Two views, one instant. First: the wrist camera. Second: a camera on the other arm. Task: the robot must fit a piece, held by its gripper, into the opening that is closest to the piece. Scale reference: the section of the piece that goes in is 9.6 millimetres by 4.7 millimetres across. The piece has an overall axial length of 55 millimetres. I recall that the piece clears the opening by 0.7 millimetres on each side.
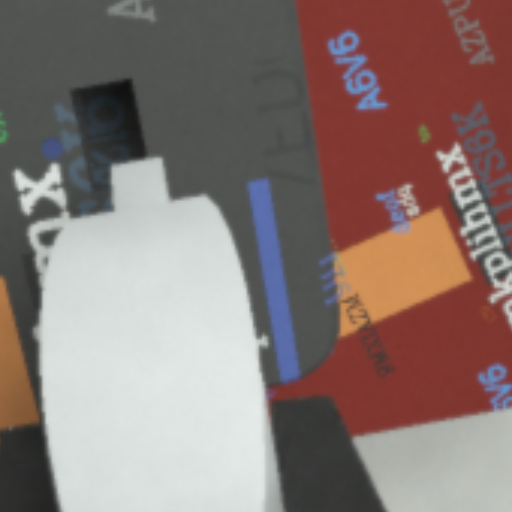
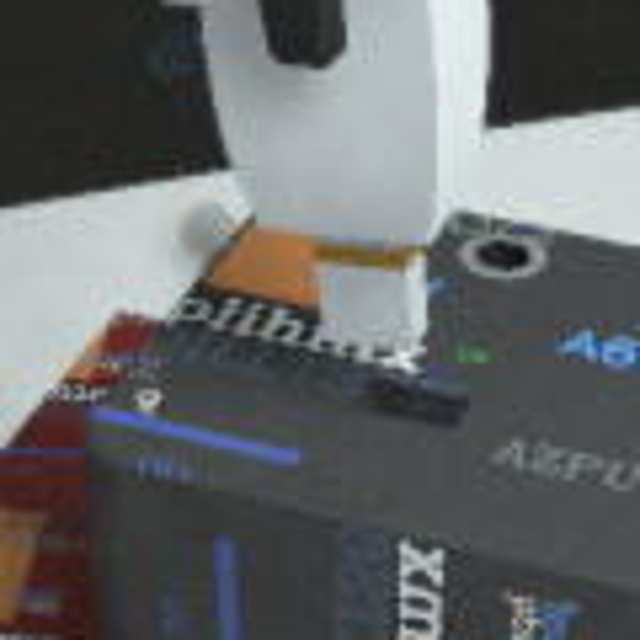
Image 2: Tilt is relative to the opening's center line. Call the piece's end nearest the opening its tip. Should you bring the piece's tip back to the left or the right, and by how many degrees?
The left, 6°
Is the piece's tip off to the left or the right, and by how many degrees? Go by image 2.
The right, 6°
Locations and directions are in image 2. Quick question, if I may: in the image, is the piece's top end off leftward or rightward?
It is off 6° leftward.
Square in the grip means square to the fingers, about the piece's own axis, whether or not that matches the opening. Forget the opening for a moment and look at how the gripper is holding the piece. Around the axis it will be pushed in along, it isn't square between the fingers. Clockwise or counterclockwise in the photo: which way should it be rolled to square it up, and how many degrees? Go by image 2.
clockwise, 5 degrees
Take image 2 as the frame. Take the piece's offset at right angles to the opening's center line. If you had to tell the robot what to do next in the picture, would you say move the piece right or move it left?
I'd say move it right.
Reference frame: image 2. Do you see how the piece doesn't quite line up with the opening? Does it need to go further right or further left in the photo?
It needs to go further right.
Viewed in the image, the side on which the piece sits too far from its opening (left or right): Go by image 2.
Left
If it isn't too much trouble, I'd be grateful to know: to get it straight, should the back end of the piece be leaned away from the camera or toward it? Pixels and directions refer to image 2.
Toward
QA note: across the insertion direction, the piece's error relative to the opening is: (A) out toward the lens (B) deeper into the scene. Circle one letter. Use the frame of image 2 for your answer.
A
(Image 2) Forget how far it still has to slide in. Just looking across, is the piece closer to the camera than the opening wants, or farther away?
closer
